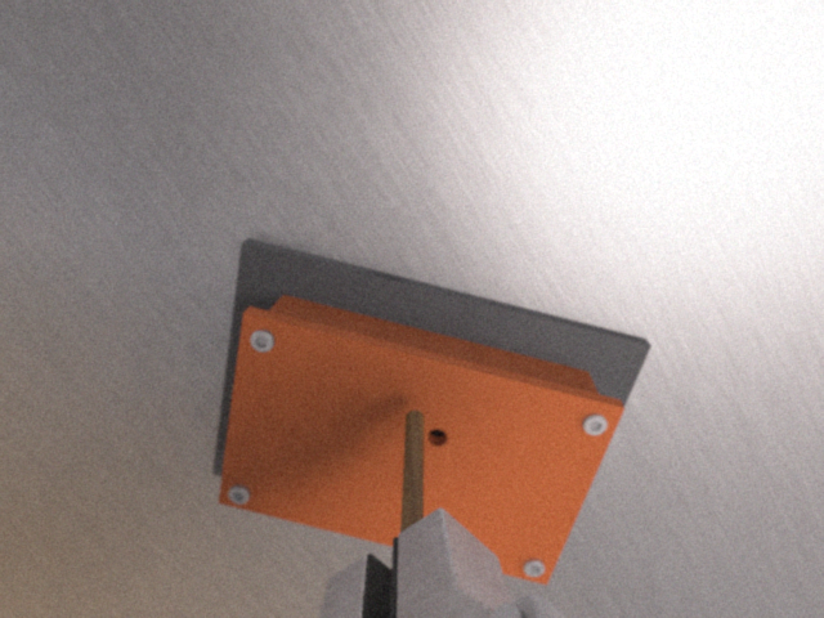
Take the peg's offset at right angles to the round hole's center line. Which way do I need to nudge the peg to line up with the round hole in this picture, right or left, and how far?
Right, 6 mm

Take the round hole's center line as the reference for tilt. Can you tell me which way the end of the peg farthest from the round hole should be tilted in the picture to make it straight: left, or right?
Left

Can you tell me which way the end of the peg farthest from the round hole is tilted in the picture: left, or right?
Right

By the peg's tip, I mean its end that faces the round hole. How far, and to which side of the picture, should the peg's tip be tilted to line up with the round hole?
4° to the right

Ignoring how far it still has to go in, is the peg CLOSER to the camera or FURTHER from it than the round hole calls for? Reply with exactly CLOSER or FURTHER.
CLOSER

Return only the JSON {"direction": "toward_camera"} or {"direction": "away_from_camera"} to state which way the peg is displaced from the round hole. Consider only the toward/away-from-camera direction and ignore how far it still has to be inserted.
{"direction": "toward_camera"}

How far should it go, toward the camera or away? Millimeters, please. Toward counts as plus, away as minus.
-10 mm

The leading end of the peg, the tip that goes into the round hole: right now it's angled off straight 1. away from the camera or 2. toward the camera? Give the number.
2
